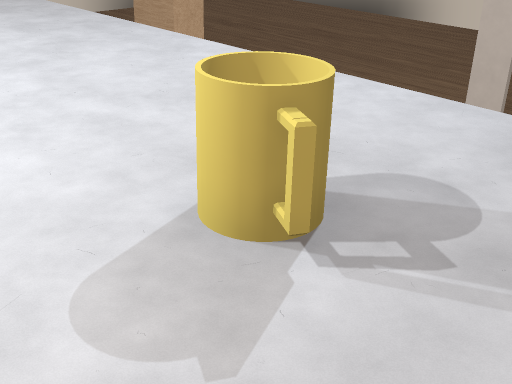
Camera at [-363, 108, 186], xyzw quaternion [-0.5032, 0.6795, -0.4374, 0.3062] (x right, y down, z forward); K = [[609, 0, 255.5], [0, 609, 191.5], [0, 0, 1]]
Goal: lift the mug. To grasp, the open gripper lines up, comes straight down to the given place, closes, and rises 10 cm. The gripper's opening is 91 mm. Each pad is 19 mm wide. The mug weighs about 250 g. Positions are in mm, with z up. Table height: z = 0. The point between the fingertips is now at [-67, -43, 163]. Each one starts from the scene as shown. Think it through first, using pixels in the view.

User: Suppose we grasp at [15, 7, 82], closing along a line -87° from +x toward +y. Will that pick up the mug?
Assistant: Open fingertips: [151, 82] and [285, 72]
Their height above the table: 82 mm
Way in: a finger hits the mug at [292, 53].
Answer: No.

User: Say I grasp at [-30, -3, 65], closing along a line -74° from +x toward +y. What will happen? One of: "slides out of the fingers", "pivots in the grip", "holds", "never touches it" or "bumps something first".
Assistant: Open fingertips: [190, 135] and [316, 111]
Their height above the table: 65 mm
Way in: a finger hits the mug at [331, 65].
Answer: bumps something first

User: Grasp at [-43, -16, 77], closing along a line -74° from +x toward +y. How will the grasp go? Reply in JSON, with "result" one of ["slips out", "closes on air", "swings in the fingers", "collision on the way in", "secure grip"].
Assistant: Open fingertips: [217, 119] and [344, 96]
Their height above the table: 77 mm
Way in: clear.
The fingers overlap it by 19 mm from their tips.
Width at the pads: 78 mm
Once gripped, the pads press on it about 20° from head-on.
Weight: about 250 g
Center of mass: [265, 156], 17 mm horizontally from the middle of where it's gripped
The pads can hold that.
Answer: {"result": "secure grip"}

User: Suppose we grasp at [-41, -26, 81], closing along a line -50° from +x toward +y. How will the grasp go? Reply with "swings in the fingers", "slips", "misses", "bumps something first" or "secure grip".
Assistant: Open fingertips: [260, 118] and [334, 82]
Their height above the table: 81 mm
Way in: clear.
The fingers overlap it by 15 mm from their tips.
Width at the pads: 75 mm
Once gripped, the pads press on it about 20° from head-on.
Weight: about 250 g
Center of mass: [265, 156], 23 mm horizontally from the middle of where it's gripped
The pads can hold that.
Answer: secure grip

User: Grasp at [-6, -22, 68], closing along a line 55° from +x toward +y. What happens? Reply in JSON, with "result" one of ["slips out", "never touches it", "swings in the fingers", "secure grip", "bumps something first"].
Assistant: Open fingertips: [208, 96] and [343, 112]
Their height above the table: 68 mm
Way in: clear.
The fingers overlap it by 29 mm from their tips.
Width at the pads: 79 mm
Once gripped, the pads press on it about 5° from head-on.
Weight: about 250 g
Center of mass: [265, 156], 26 mm horizontally from the middle of where it's gripped
The pads can hold that.
Answer: {"result": "secure grip"}

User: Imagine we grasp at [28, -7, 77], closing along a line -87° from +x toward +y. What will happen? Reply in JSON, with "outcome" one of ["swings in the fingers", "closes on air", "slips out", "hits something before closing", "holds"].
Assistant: Open fingertips: [171, 83] and [298, 74]
Their height above the table: 77 mm
Way in: clear.
The fingers overlap it by 20 mm from their tips.
They meet a corner or a slope.
That's too steep for friction to hold.
Answer: {"outcome": "slips out"}
